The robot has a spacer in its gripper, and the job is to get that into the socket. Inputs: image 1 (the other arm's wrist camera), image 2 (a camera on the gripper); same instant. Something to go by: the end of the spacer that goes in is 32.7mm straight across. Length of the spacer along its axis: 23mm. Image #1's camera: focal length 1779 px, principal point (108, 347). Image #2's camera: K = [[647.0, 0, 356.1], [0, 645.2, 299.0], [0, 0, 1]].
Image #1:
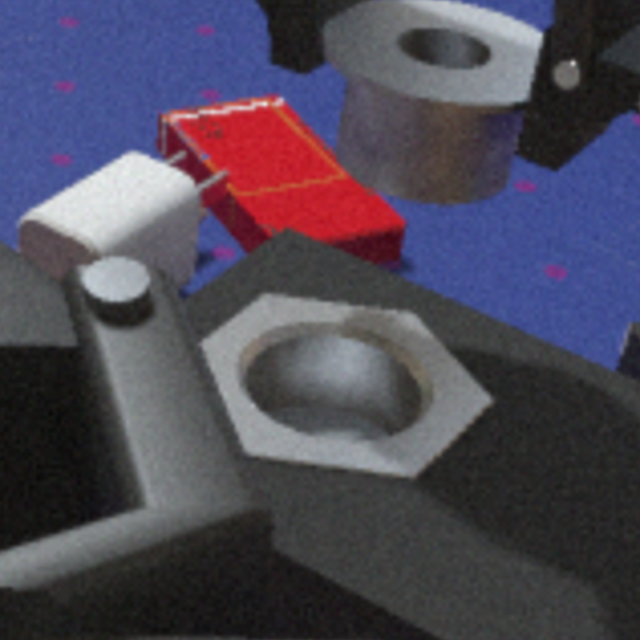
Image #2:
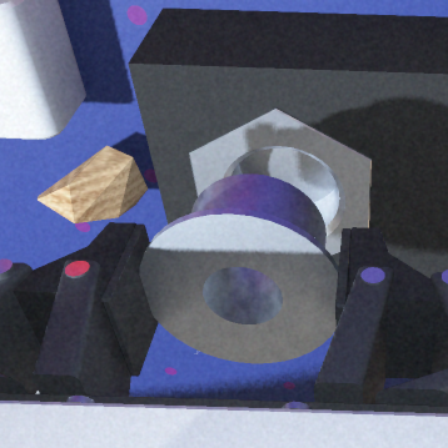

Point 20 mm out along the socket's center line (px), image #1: (349, 292)
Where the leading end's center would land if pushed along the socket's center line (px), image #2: (279, 142)
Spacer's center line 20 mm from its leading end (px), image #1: (441, 63)
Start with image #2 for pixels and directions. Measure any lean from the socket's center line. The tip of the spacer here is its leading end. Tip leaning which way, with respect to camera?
Away from the camera.
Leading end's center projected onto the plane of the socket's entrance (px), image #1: (389, 334)
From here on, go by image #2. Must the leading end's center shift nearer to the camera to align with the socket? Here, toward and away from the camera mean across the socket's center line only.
No
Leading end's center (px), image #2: (258, 231)
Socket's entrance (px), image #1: (334, 378)
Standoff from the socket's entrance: 40 mm
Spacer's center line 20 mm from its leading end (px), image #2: (245, 287)
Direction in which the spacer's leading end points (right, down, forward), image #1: [-0.08, 0.82, 0.56]
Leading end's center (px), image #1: (421, 160)
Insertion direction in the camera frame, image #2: [0.04, -0.71, 0.70]
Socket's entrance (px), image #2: (283, 200)
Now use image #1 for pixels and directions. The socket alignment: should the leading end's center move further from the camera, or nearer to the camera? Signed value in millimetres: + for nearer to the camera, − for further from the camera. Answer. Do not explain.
18
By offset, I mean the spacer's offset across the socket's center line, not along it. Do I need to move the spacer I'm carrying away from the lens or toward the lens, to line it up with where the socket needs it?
I need to move it toward the lens.
